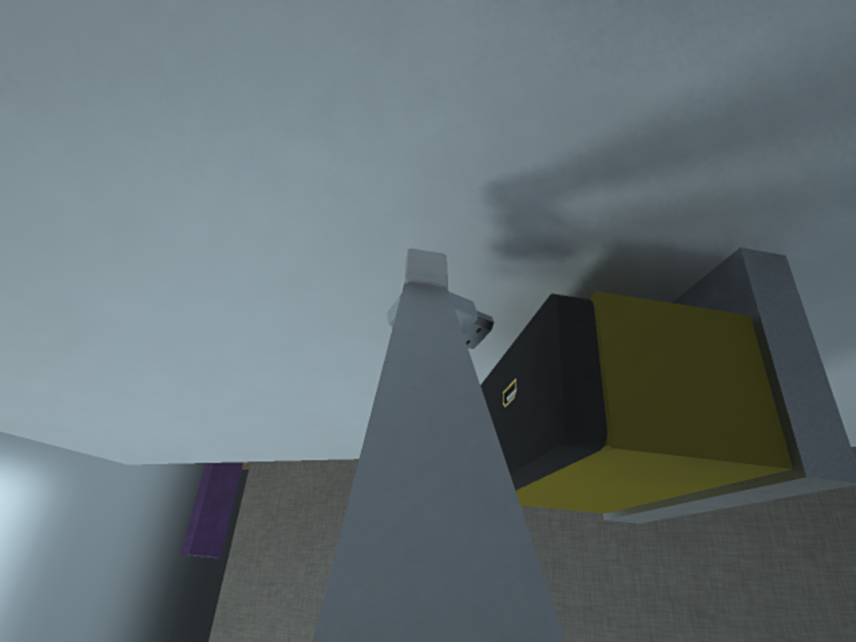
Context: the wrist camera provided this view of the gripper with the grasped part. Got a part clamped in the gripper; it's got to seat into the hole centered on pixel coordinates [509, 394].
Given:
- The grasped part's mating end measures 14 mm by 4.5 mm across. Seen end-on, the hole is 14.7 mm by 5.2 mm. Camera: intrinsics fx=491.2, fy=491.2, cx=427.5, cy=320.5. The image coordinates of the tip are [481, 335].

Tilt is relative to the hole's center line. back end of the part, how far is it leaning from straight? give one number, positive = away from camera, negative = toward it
-24°
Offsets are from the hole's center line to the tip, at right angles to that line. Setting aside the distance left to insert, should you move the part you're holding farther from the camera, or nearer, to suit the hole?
Farther
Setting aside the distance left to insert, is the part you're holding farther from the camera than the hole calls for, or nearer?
Nearer
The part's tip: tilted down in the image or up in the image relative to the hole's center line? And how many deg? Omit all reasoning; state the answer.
8° down
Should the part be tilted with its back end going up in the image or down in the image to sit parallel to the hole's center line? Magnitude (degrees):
8° down
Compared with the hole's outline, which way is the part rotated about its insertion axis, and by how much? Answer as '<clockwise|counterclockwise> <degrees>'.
counterclockwise 21
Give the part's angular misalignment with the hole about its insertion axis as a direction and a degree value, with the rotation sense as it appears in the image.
anticlockwise 21 deg
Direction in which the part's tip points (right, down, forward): [0.82, 0.29, 0.49]
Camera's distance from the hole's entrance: 18.9 cm
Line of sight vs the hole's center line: 73°
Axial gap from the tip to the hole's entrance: 18.1 mm
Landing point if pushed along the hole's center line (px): [533, 342]
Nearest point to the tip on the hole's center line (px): [462, 388]
